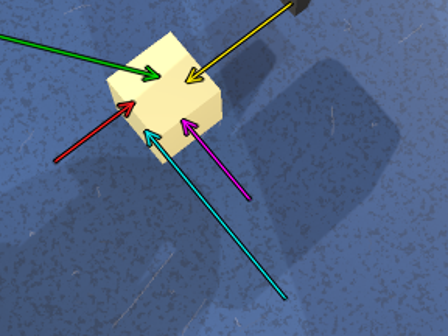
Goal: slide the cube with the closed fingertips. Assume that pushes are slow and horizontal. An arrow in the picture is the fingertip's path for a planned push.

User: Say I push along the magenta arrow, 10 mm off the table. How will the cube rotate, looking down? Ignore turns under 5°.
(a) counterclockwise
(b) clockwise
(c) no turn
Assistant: c
